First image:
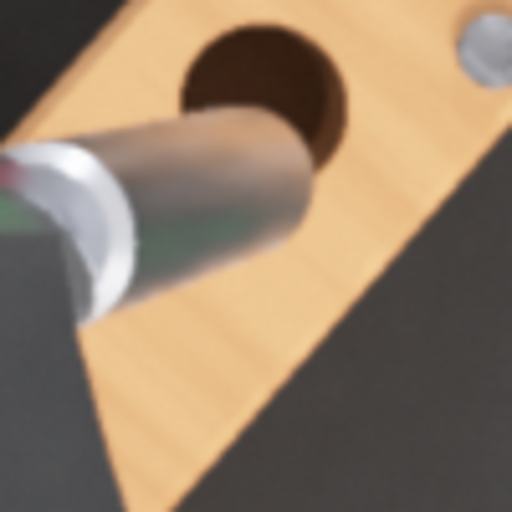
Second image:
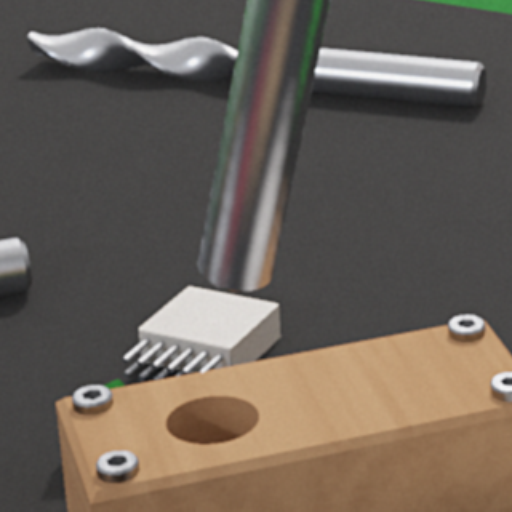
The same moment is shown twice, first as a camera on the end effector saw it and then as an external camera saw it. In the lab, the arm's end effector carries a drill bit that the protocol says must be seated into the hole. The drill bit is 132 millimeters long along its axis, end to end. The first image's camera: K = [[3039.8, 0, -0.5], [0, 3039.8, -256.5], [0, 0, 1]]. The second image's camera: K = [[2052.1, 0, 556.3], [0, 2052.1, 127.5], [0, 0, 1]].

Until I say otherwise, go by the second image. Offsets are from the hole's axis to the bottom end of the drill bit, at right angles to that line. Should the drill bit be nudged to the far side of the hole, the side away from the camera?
No

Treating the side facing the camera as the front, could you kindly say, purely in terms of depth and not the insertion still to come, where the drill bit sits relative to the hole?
Behind it

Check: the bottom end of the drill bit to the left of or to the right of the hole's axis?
Right

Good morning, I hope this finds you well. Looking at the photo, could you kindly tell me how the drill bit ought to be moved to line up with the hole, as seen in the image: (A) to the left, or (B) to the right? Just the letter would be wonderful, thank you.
A

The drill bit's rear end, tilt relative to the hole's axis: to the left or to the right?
Right

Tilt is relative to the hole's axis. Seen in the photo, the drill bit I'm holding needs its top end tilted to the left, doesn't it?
Yes

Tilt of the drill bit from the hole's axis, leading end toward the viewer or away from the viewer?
Away

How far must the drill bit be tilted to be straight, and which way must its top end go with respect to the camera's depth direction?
9 degrees, top end away from the camera
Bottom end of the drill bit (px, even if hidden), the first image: (243, 180)
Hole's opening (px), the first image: (263, 108)
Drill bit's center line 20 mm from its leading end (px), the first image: (185, 197)
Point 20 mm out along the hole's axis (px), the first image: (273, 116)
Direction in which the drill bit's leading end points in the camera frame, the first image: [0.30, 0.07, 0.95]
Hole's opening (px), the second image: (212, 419)
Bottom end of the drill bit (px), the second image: (234, 274)
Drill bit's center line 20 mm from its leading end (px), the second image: (254, 173)
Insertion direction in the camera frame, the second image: [0.00, 0.92, 0.40]
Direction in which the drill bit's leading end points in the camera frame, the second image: [-0.24, 0.85, 0.48]
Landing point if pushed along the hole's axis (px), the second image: (243, 409)
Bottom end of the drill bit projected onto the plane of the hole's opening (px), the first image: (234, 164)
